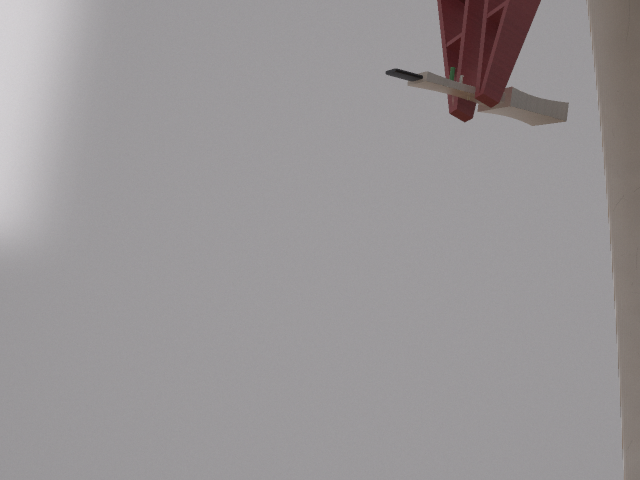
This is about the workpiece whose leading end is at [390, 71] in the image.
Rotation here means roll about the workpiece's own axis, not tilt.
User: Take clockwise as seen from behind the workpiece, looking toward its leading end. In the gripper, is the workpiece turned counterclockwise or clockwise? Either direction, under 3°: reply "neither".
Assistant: counterclockwise
